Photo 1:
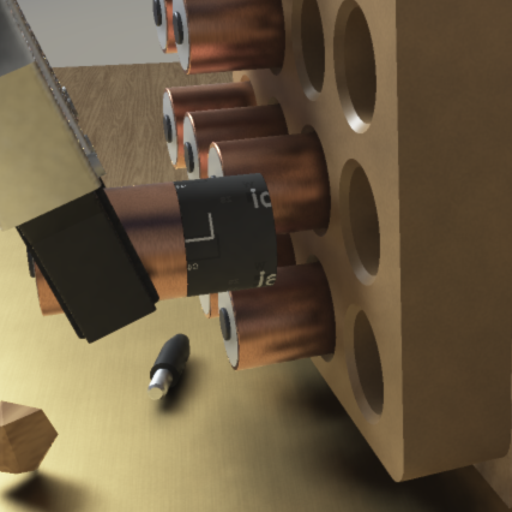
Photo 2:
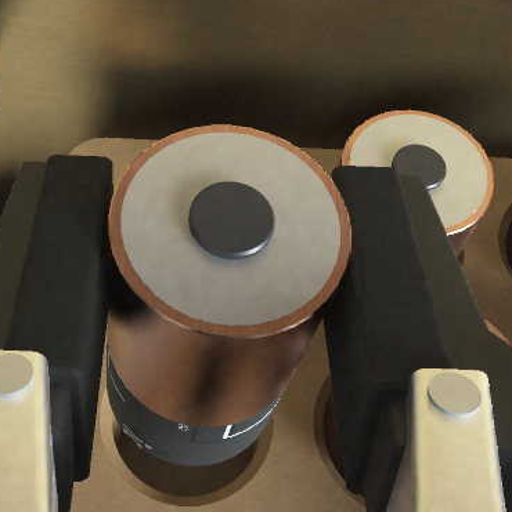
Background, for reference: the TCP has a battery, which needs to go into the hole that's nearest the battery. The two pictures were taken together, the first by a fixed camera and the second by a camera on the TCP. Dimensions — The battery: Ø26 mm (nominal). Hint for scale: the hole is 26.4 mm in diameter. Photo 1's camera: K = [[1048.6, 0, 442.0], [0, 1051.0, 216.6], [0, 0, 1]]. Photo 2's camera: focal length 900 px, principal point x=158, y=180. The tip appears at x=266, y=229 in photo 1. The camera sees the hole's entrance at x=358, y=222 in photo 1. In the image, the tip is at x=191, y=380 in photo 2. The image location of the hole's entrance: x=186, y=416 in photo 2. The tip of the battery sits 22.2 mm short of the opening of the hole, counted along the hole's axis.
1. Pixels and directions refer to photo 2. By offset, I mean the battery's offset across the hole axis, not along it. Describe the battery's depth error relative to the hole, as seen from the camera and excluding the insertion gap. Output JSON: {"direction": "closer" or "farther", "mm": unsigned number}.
{"direction": "closer", "mm": 1.4}

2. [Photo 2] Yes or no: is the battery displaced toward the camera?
Yes
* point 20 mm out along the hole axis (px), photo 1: x=276, y=233
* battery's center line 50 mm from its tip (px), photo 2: x=230, y=222

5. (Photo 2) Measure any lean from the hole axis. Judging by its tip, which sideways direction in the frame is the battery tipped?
Left

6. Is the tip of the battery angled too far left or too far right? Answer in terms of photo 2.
Too far left
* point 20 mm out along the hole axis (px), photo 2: x=190, y=377
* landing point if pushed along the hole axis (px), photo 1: x=358, y=216
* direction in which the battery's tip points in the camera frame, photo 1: [0.94, -0.11, 0.33]

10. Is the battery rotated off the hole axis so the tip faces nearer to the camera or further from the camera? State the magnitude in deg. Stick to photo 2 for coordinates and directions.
0°

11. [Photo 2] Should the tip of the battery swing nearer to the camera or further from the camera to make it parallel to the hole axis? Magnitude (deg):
0°
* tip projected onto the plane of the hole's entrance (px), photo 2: x=186, y=424

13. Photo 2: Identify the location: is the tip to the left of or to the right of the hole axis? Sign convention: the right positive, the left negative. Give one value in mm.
0.2

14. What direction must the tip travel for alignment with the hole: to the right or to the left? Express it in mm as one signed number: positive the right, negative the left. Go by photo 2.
-0.2

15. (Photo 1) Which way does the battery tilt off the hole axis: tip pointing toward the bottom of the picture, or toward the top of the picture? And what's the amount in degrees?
down, 1°
